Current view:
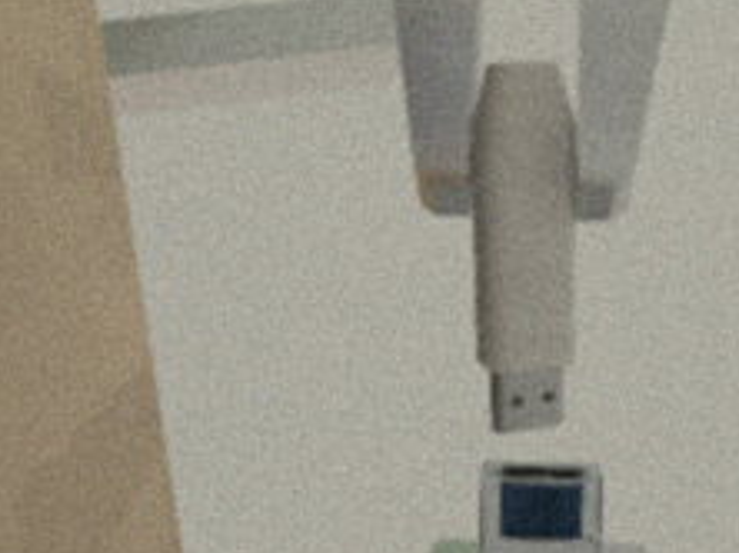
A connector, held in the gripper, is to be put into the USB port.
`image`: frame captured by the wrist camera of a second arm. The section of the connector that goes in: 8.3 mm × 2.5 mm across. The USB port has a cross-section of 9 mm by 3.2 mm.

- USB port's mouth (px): [541, 473]
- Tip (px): [527, 427]
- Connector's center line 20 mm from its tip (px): [524, 239]
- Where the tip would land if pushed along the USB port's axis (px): [526, 475]
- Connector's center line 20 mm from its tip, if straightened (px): [530, 240]
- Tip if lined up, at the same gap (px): [542, 425]
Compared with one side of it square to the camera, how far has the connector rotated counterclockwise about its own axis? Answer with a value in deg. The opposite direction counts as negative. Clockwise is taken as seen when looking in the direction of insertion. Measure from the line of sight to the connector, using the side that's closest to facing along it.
25.5
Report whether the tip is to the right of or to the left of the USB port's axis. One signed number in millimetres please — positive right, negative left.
-1.6
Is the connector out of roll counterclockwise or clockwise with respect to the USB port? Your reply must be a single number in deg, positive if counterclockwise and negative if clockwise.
26.8
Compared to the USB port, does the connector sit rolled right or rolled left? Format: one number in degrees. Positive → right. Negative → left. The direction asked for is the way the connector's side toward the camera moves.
26.8
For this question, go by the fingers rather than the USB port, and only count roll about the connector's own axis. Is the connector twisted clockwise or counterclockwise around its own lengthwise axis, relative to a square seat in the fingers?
Counterclockwise
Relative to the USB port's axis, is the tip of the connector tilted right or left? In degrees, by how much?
Right, 1.7 deg
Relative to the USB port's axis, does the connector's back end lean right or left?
Left
